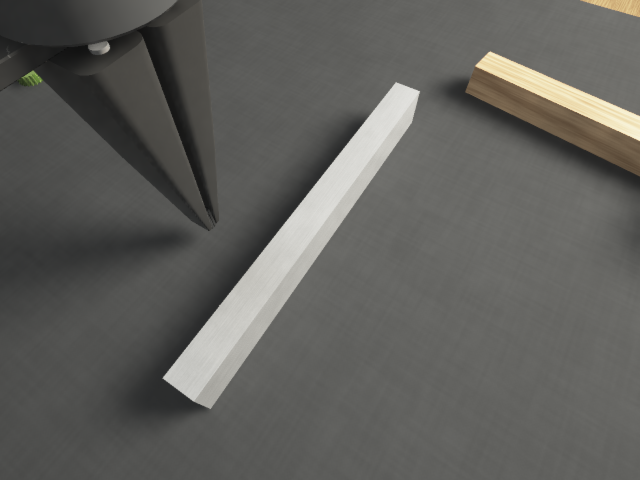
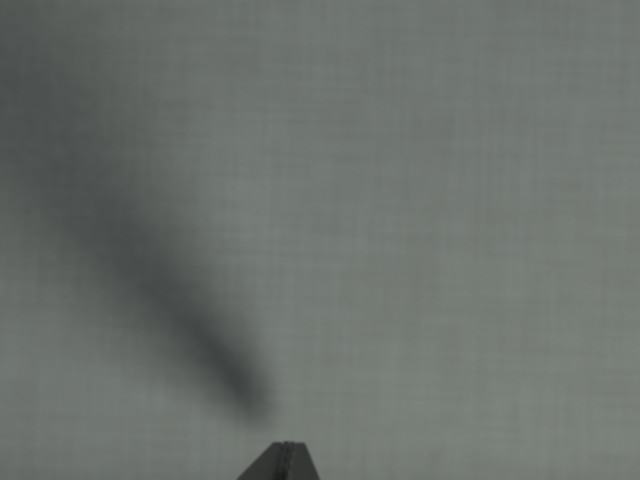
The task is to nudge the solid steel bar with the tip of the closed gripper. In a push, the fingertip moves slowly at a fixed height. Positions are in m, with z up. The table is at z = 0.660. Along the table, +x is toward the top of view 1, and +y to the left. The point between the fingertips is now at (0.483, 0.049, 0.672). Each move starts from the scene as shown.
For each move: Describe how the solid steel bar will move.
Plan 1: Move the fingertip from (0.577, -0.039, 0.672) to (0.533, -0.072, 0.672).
It slides, and turns clockwise by about 15° (seen from above).
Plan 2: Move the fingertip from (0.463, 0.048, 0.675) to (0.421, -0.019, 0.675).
It slides, and turns counterclockwise by about 25° (seen from above).
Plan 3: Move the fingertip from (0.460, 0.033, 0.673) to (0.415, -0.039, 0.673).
It slides, and turns counterclockwise by about 35° (seen from above).
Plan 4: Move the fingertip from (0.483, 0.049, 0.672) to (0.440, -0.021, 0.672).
It slides, and turns counterclockwise by about 20° (seen from above).
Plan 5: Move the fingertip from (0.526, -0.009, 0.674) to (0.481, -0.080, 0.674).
It slides, and turns clockwise by about 35° (seen from above).
